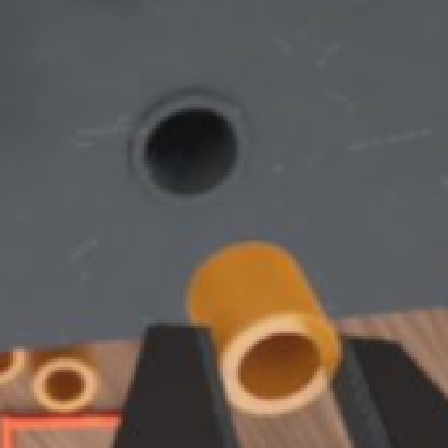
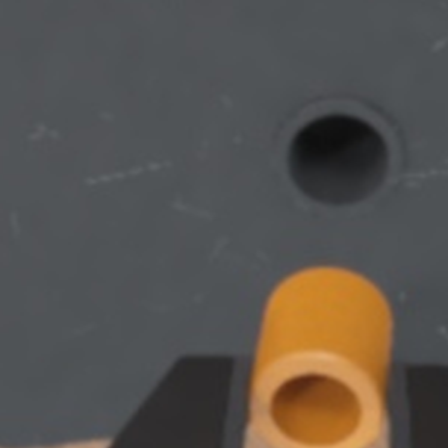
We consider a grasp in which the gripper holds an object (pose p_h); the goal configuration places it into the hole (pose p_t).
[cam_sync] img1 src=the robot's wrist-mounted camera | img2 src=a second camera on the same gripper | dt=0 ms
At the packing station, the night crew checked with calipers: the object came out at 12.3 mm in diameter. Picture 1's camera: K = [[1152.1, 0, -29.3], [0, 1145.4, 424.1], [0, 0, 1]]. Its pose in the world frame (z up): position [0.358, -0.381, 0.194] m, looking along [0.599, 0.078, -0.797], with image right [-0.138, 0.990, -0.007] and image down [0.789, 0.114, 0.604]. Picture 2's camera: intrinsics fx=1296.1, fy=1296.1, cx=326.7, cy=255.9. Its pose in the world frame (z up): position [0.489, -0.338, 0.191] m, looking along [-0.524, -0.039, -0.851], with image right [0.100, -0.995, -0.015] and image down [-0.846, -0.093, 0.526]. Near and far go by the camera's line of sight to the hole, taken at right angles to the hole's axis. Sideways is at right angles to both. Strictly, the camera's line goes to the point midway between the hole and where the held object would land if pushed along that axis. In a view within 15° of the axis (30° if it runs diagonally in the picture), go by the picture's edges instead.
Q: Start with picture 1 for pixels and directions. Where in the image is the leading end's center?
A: (243, 293)
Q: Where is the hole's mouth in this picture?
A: (191, 153)
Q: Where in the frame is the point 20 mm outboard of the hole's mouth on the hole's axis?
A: (215, 222)
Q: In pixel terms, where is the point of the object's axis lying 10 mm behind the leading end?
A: (268, 343)
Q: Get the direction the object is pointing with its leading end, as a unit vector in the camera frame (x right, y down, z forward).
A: [-0.06, -0.61, 0.79]
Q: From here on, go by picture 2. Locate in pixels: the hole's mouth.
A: (338, 160)
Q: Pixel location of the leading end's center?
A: (328, 321)
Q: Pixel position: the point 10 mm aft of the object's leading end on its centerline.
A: (319, 383)
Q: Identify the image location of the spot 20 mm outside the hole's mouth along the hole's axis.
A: (336, 245)
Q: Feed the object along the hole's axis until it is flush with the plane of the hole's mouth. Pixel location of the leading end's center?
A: (332, 156)
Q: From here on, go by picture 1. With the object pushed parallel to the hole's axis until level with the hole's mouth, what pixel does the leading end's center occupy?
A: (195, 157)
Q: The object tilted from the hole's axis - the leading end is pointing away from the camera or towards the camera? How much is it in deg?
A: towards, 2°
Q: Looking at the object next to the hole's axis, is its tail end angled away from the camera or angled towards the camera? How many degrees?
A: away, 2°
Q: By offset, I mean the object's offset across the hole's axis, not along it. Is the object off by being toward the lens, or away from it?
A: Away from the lens, 0.8 mm.
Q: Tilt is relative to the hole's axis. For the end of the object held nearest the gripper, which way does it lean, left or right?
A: right
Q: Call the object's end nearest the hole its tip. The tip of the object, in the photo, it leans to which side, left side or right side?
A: left
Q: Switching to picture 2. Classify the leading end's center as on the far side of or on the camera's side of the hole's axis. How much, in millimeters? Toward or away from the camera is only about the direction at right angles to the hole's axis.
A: camera's side, 0.6 mm
